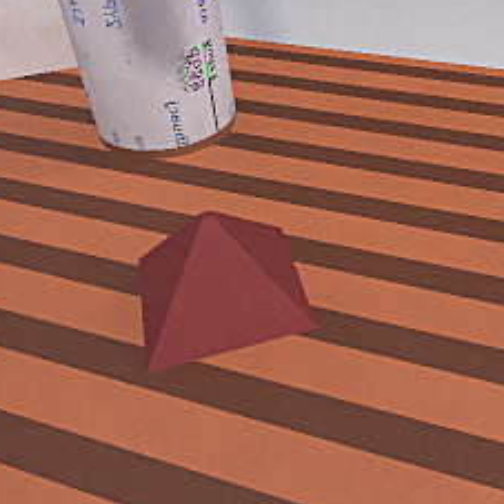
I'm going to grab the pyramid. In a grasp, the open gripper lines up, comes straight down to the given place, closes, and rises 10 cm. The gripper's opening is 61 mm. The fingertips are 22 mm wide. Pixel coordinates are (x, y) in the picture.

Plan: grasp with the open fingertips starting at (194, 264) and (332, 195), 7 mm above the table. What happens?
A finger hits the pyramid on the way in.
